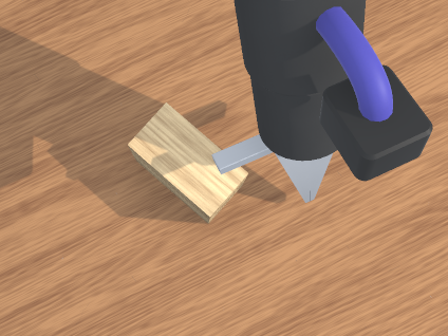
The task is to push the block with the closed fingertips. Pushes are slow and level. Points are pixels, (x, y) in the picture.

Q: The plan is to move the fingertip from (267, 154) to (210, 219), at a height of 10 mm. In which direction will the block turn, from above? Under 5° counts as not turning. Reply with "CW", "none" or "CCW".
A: CW
